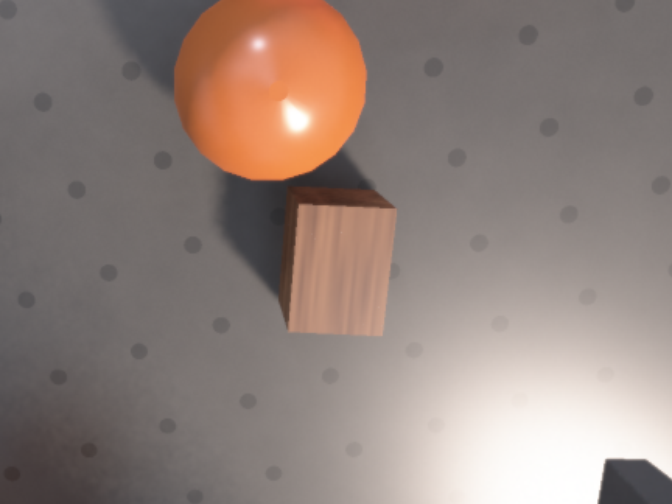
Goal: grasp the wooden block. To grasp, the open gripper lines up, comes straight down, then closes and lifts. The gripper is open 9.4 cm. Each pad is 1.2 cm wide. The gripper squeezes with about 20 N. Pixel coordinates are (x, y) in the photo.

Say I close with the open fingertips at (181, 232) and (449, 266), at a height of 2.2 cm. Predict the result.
It's held firmly, and lifts cleanly.
